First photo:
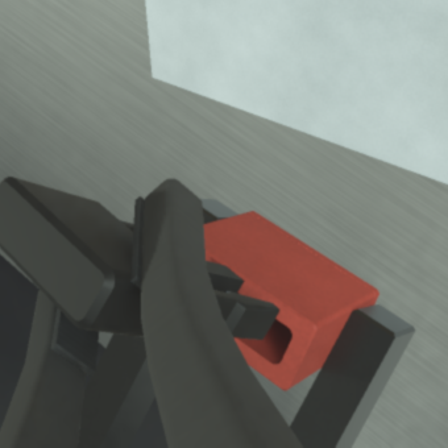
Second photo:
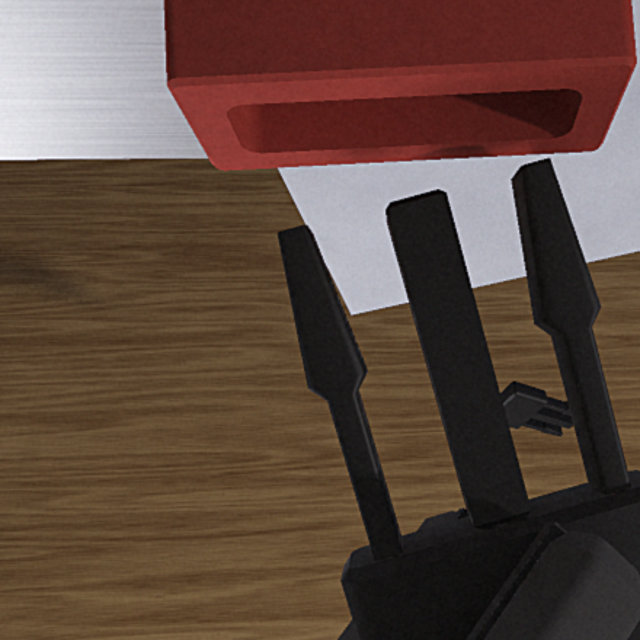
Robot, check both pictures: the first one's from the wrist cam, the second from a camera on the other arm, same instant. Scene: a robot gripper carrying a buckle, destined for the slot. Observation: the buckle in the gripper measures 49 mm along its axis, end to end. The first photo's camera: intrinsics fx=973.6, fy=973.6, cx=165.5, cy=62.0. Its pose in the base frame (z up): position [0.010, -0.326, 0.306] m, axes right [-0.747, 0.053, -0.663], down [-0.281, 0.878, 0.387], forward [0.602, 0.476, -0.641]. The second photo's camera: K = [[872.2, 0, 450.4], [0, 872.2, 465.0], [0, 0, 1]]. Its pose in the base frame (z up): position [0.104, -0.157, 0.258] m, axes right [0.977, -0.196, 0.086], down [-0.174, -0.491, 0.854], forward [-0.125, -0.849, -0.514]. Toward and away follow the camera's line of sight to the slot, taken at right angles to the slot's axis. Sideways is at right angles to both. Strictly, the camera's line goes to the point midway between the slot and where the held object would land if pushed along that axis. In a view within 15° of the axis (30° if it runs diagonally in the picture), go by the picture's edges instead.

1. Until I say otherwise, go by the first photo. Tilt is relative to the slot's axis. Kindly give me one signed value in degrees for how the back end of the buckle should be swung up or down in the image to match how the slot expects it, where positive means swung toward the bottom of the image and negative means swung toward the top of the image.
+18°
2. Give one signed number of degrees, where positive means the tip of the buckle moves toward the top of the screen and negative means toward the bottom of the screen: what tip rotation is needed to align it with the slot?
18
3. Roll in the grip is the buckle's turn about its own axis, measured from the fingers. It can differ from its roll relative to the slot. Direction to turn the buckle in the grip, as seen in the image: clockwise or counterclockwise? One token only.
clockwise
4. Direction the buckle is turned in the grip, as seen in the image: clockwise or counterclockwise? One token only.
counterclockwise
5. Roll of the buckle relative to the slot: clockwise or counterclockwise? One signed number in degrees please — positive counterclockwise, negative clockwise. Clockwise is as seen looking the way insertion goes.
-1
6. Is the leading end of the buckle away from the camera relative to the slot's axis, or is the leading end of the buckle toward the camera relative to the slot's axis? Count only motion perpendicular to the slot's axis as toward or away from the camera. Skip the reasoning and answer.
toward
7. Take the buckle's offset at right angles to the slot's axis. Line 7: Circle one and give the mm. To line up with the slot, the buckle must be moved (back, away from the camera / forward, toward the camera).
Back, away from the camera, 4.1 mm
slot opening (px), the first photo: (228, 309)
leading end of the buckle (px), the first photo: (227, 288)
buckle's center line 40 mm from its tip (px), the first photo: (81, 256)
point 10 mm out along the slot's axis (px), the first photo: (200, 321)
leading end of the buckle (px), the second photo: (413, 201)
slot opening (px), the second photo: (406, 122)
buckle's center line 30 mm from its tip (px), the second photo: (507, 544)
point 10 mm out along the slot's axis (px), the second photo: (414, 249)
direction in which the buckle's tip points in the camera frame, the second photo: [-0.27, -0.95, -0.15]
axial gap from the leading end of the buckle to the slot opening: 4.1 mm
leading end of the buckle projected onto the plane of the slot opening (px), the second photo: (410, 153)
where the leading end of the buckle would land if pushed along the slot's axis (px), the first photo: (238, 284)
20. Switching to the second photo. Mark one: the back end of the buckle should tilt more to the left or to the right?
left
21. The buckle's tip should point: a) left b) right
b
